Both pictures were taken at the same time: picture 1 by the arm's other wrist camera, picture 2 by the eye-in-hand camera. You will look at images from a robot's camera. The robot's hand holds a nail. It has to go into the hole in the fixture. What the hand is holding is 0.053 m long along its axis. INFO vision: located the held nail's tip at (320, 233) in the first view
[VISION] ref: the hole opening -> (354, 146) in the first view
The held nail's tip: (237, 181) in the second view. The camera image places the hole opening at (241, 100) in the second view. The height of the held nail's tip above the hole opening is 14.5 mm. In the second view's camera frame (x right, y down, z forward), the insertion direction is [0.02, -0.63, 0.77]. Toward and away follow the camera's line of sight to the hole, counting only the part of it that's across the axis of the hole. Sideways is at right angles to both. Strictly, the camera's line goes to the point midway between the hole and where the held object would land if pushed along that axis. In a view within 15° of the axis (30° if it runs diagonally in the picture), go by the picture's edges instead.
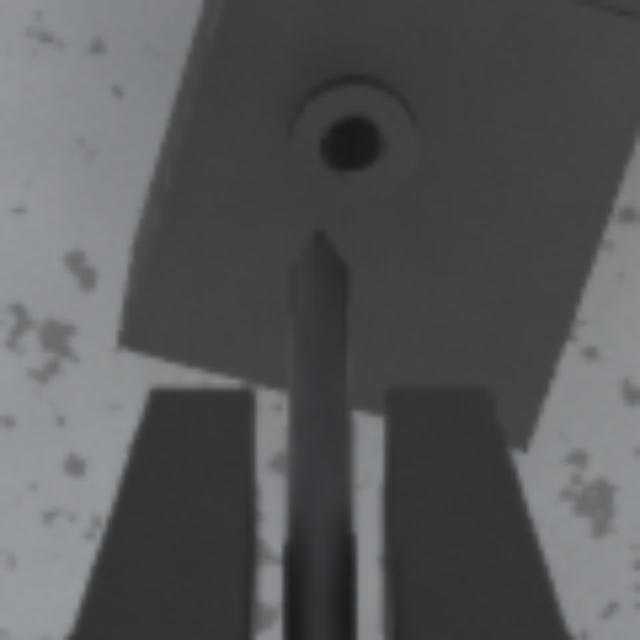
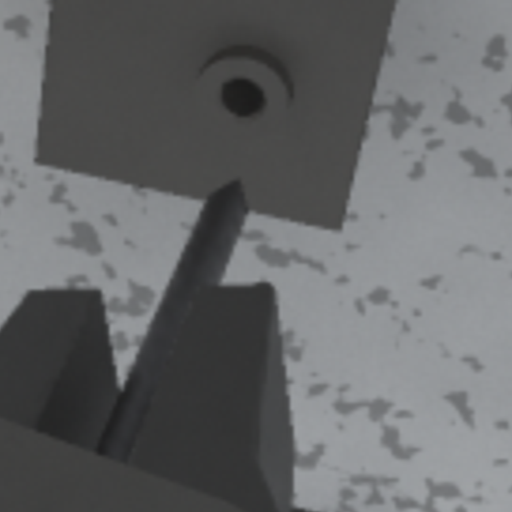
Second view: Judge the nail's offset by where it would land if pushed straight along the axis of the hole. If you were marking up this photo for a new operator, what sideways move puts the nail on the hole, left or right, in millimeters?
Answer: Left, 2 mm
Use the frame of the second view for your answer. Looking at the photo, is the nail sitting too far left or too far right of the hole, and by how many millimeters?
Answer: Too far right, 2 mm
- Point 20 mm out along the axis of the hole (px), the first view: (366, 255)
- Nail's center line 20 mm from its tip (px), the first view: (320, 414)
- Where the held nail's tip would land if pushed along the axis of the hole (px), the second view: (269, 92)
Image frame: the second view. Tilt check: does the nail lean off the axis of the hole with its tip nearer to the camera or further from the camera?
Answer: Further
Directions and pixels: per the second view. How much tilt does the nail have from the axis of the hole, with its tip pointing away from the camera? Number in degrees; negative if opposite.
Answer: 8
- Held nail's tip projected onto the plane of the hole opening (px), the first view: (315, 157)
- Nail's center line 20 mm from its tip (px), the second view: (186, 303)
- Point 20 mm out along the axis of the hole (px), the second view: (193, 228)
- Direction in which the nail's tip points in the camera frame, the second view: [0.00, -0.52, 0.85]
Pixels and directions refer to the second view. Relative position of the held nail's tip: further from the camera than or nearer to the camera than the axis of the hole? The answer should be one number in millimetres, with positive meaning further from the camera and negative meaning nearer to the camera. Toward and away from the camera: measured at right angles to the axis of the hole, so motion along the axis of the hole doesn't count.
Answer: -2
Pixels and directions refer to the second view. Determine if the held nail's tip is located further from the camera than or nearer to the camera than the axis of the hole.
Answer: Nearer
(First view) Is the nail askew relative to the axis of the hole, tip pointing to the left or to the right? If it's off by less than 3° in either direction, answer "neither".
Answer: neither
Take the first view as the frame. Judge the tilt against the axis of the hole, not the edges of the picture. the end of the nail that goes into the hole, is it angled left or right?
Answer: right
